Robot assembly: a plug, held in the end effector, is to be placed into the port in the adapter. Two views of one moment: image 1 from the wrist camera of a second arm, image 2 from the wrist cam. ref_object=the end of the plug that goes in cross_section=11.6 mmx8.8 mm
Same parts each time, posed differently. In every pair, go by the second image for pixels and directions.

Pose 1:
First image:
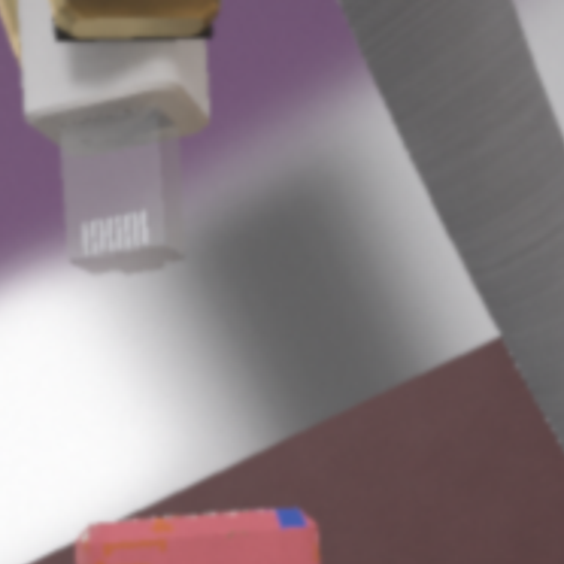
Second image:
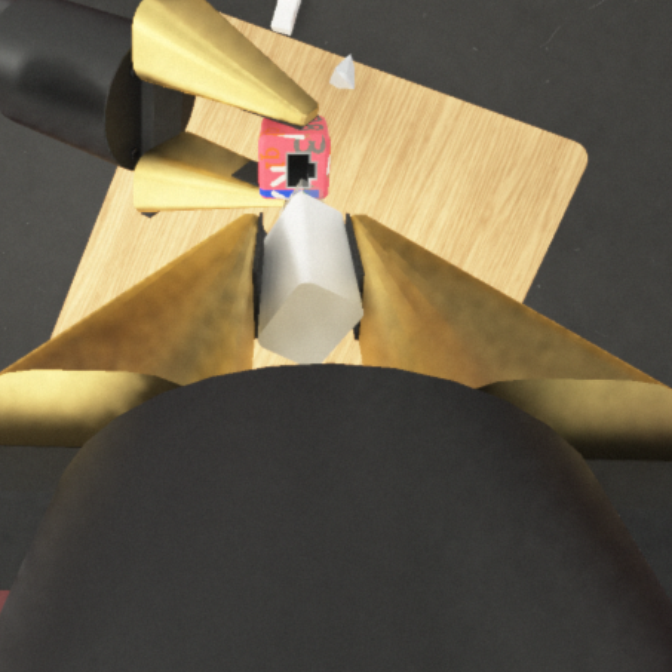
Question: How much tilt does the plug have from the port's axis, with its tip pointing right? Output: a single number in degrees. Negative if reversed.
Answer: 0
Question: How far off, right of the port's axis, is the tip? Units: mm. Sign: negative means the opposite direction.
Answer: 0.4
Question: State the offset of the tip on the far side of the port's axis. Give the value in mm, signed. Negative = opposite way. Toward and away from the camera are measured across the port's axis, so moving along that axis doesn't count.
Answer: -4.2
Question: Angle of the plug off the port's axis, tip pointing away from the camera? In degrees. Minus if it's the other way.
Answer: -1
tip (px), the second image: (300, 200)

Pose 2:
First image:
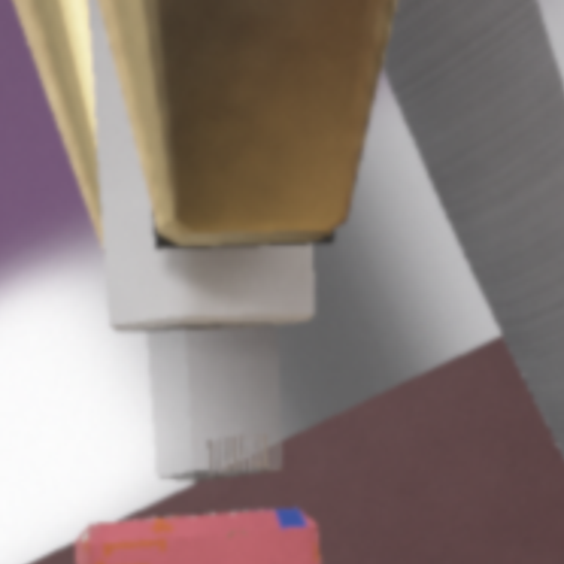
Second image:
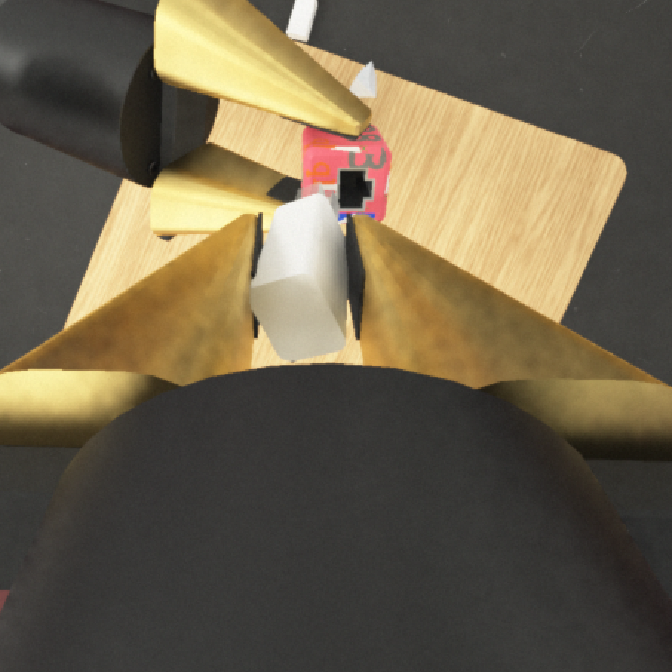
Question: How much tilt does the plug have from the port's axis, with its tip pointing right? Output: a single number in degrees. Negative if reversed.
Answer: 8
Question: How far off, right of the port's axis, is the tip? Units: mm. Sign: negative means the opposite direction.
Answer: -9.9
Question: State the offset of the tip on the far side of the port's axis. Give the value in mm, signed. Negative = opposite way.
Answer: 0.0
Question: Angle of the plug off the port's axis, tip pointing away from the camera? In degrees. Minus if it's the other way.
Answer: 2
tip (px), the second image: (317, 203)

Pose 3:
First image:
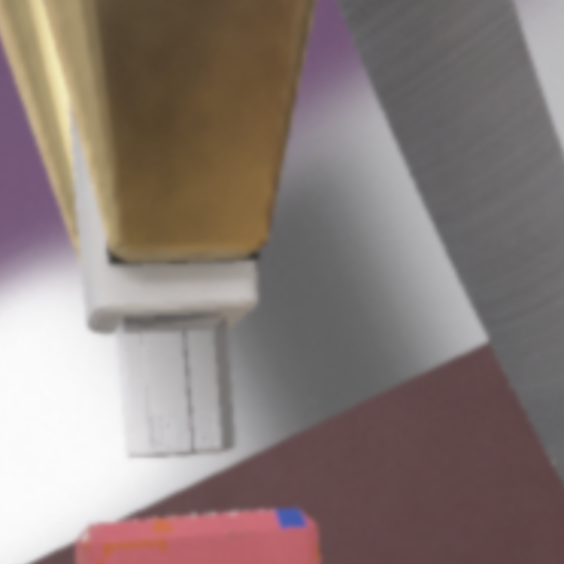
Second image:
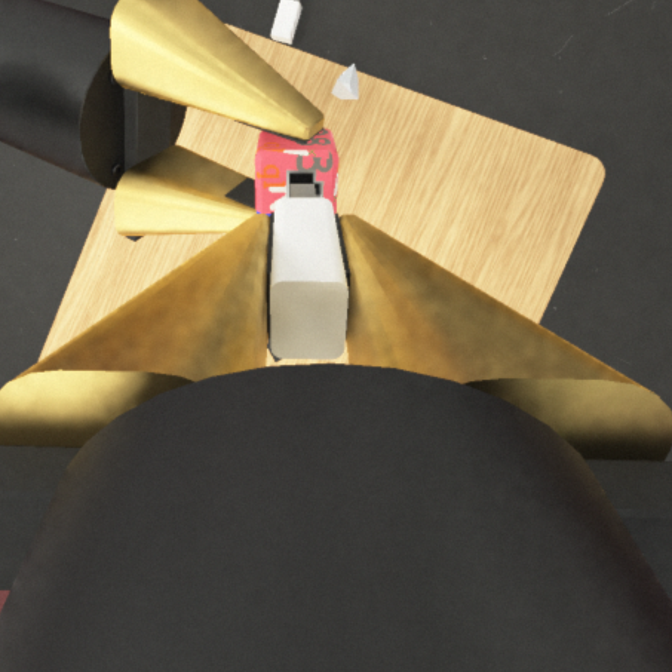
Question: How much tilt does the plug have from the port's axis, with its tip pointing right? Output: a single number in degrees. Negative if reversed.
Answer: 0
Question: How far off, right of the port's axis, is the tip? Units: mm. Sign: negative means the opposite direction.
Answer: 0.0
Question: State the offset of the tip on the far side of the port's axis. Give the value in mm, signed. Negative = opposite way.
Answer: 0.0
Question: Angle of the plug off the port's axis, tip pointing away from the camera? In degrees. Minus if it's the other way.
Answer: 0
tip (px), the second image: (301, 202)

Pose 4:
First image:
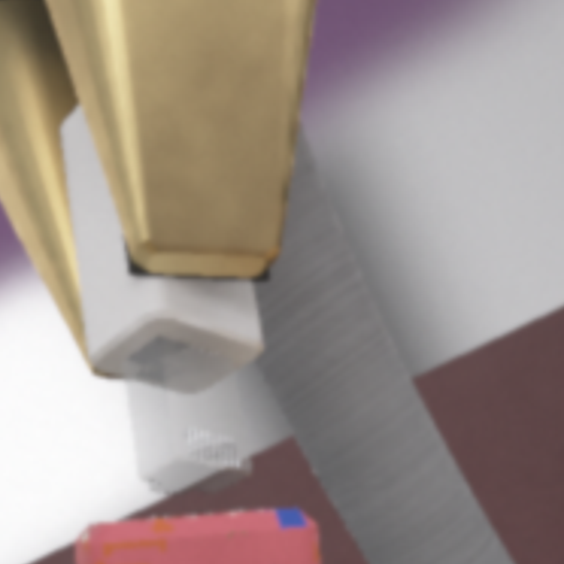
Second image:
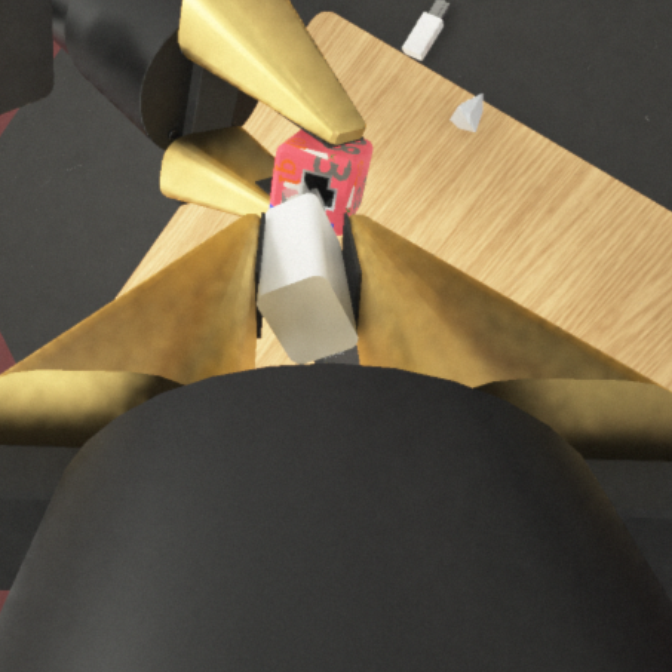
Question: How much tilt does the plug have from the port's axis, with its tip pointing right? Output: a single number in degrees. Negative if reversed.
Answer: -20
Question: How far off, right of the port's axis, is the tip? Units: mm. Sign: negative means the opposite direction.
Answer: -2.1
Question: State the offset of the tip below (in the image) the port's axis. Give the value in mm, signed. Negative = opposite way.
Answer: 1.1
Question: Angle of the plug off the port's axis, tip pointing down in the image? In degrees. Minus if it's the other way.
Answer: -2
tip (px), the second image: (301, 202)

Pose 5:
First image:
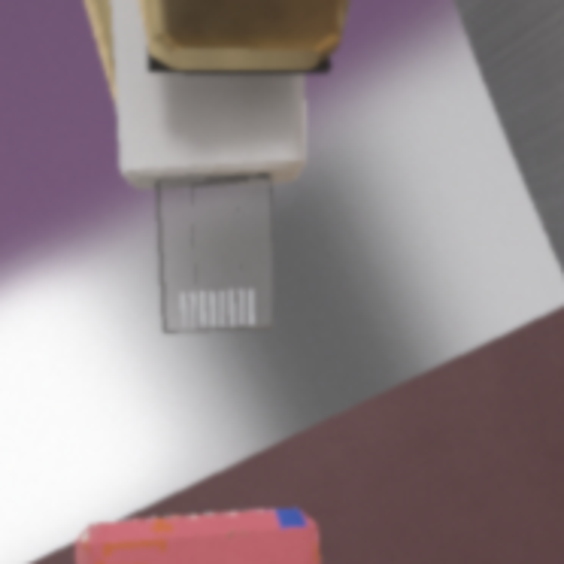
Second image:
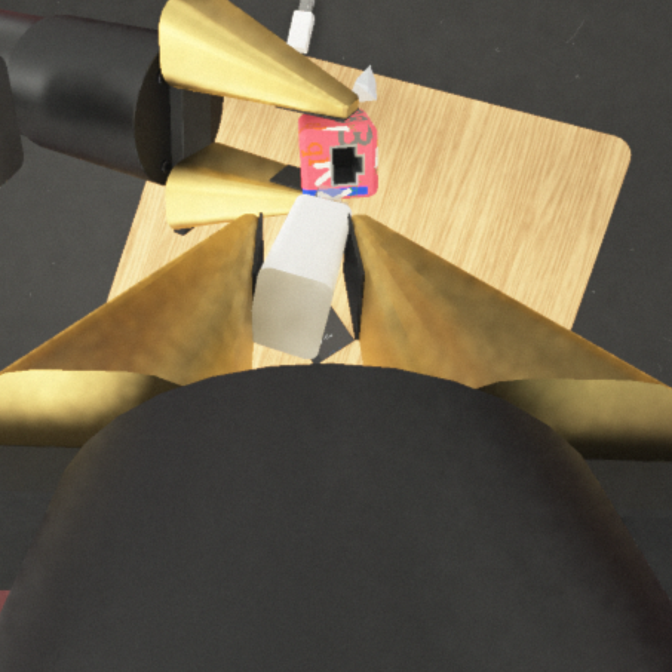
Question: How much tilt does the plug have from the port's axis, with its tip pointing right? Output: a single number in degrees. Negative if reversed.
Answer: 12
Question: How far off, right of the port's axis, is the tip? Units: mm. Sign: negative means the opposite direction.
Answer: -7.4
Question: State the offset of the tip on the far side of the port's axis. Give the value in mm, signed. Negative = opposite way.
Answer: 2.7
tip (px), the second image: (327, 205)
